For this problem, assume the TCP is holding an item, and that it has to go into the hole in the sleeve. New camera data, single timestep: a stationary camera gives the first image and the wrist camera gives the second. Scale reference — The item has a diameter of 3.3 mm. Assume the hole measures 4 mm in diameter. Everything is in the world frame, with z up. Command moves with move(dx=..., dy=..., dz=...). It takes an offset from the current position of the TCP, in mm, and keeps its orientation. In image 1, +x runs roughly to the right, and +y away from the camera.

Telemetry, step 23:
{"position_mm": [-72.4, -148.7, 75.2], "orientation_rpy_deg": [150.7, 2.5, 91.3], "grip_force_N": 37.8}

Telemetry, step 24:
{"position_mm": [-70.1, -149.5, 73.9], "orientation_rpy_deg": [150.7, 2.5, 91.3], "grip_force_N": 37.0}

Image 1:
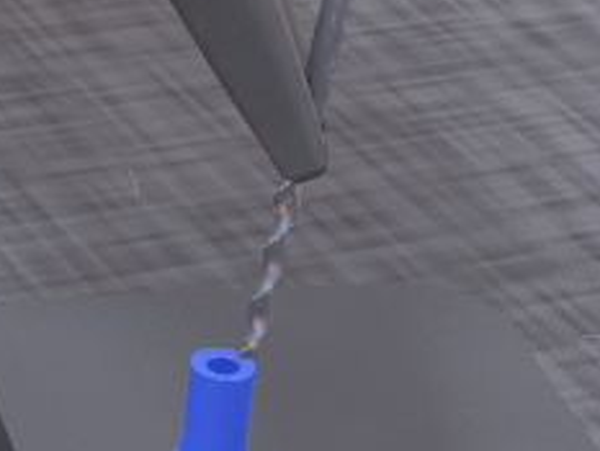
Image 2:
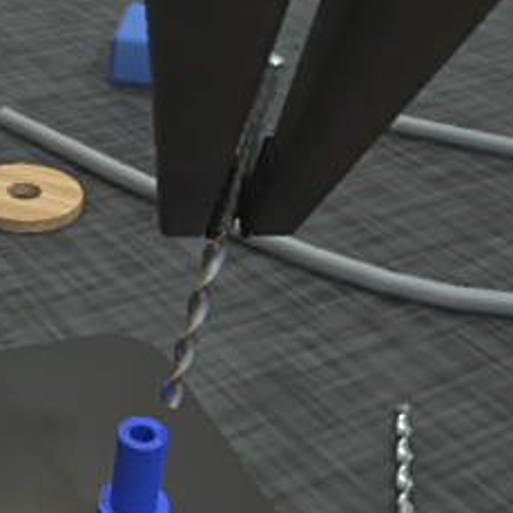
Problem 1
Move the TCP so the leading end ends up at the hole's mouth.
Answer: move(dx=-2.7, dy=4.0, dz=-4.2)

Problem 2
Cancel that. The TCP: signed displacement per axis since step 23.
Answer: [2.3, -0.8, -1.3]

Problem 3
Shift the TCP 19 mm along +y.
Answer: move(dx=0.0, dy=19.0, dz=0.0)
